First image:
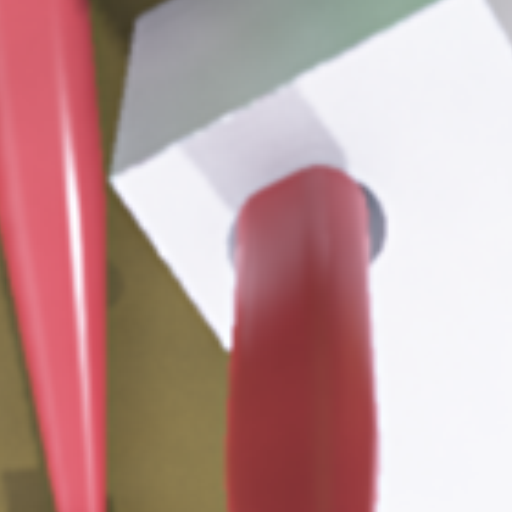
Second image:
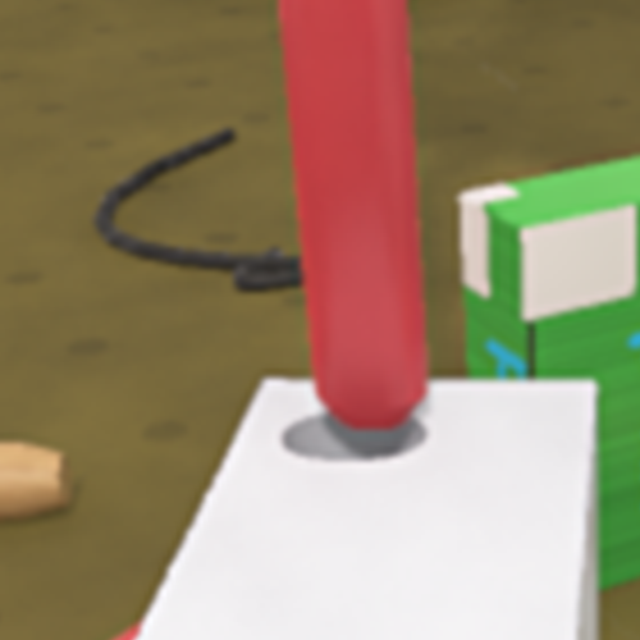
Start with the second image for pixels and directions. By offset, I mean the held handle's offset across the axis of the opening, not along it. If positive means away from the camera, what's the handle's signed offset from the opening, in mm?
+4.1 mm

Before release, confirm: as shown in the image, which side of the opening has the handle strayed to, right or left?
Right

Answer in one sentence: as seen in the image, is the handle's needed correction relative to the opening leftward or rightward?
Its needed correction is leftward.

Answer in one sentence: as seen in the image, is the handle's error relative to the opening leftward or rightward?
Its error is rightward.
